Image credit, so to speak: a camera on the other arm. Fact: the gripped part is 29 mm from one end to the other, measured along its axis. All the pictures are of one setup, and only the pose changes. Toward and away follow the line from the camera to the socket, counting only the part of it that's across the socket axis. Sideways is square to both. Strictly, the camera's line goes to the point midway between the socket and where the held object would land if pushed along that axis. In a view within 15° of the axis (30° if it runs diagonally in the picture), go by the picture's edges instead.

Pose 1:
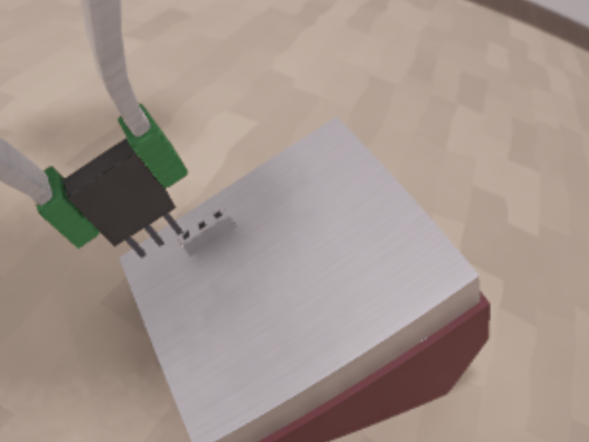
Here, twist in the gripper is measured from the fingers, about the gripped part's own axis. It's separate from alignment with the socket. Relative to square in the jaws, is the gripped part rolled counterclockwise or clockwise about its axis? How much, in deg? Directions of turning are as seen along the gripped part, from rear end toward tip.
0 degrees
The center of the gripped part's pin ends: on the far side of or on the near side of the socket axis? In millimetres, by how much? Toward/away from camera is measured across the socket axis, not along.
near side, 10 mm

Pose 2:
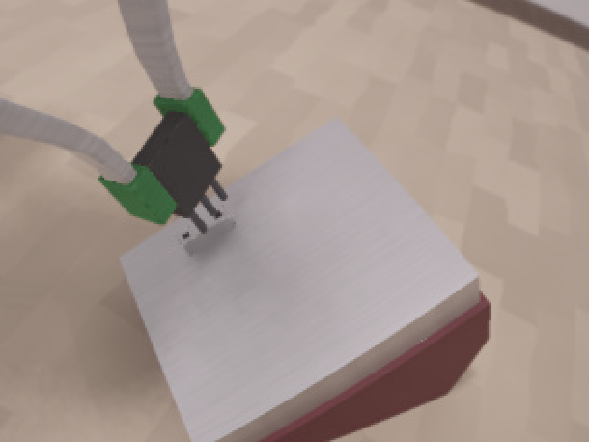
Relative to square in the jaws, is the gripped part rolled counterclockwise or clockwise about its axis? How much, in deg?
0 degrees
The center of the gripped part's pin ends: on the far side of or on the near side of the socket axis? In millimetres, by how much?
near side, 5 mm

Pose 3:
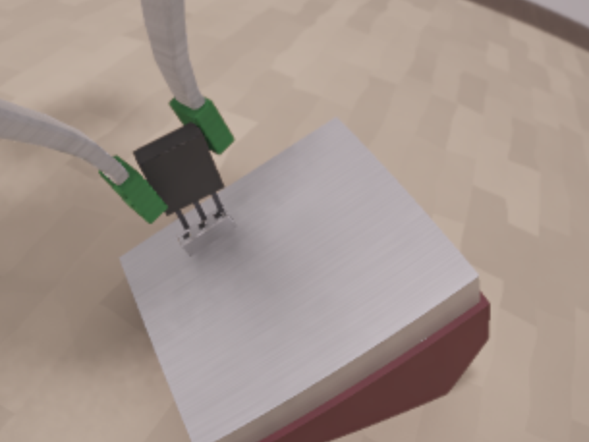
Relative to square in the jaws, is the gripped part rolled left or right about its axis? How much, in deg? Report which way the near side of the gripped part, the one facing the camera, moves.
left, 19 degrees
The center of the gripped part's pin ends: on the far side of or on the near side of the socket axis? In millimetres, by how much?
0 mm
